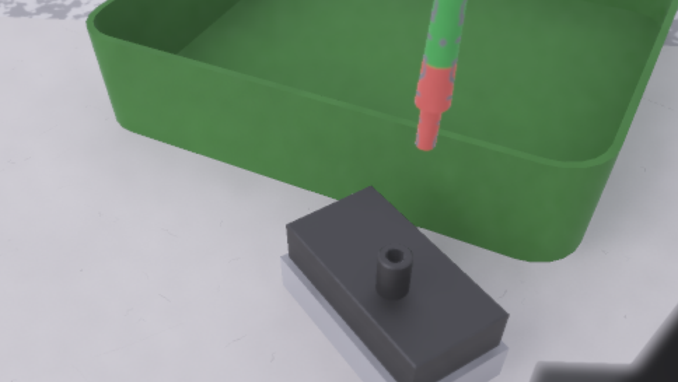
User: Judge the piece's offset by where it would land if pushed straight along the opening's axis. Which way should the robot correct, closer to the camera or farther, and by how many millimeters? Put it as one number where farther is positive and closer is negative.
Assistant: -1 mm

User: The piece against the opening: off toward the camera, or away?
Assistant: away

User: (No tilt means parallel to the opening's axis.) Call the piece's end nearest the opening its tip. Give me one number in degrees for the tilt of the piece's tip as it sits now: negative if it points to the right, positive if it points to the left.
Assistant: +2°

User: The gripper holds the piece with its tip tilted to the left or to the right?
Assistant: The tip is tilted to the left.

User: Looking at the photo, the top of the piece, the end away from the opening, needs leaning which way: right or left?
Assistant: left

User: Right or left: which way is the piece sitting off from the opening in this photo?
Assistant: right

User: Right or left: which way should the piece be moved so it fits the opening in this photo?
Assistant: left

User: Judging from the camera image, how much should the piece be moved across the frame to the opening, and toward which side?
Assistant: 3 mm toward the left
